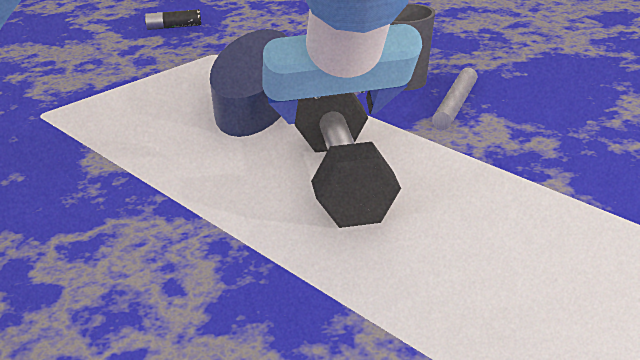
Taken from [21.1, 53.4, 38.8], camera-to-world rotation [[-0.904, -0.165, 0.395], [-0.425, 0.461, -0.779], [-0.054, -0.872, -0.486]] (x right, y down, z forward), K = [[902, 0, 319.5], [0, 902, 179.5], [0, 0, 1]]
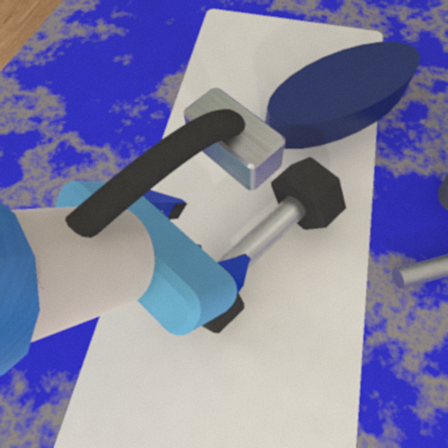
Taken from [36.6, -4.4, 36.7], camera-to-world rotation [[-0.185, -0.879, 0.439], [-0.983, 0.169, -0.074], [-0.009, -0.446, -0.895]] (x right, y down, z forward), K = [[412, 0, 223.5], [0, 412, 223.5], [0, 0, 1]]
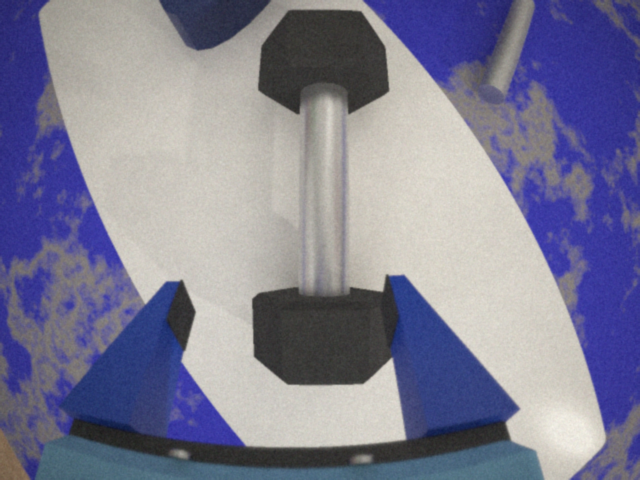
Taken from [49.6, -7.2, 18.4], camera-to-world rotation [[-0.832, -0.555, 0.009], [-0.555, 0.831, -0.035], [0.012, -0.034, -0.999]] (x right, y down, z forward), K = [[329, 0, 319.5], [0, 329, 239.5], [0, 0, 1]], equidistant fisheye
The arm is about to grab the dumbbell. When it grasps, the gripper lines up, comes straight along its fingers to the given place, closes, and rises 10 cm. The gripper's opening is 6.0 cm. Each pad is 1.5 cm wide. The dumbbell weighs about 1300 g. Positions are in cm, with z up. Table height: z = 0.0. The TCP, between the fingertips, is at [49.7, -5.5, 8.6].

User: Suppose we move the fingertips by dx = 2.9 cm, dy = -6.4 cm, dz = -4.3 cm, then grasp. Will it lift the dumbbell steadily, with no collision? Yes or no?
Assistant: No

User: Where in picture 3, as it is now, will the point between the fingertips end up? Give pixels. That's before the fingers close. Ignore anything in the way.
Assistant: [319, 126]

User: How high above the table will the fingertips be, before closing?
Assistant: 4.4 cm

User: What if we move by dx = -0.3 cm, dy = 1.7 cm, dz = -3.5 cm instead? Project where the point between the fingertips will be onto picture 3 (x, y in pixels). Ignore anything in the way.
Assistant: [274, 322]

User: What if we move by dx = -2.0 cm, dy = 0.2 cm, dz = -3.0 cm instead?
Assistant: [331, 318]
